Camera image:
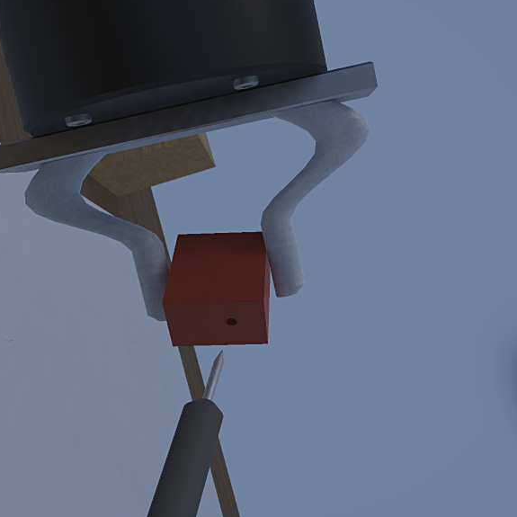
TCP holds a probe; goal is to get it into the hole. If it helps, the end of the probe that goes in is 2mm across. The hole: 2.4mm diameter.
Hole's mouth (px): [231, 321]
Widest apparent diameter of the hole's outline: 11 px
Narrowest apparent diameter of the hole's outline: 7 px
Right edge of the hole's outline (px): [236, 322]
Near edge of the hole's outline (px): [231, 318]
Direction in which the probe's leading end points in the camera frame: [0.17, -0.66, 0.73]

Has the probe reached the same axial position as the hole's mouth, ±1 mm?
No
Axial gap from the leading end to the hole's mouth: 9.2 mm
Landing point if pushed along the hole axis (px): [225, 318]
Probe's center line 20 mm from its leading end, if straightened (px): [212, 434]
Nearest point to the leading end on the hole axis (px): [228, 354]

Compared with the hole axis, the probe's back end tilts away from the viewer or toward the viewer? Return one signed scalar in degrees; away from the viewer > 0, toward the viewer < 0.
4

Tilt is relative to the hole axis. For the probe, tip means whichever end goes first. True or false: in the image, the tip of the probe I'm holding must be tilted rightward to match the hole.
False

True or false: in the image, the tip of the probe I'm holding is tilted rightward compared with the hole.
True

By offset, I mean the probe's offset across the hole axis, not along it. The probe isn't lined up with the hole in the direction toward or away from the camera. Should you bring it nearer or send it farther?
Farther

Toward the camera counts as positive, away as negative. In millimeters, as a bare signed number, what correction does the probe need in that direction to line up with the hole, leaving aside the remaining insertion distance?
-0.9

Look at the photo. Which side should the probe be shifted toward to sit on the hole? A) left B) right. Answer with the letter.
B
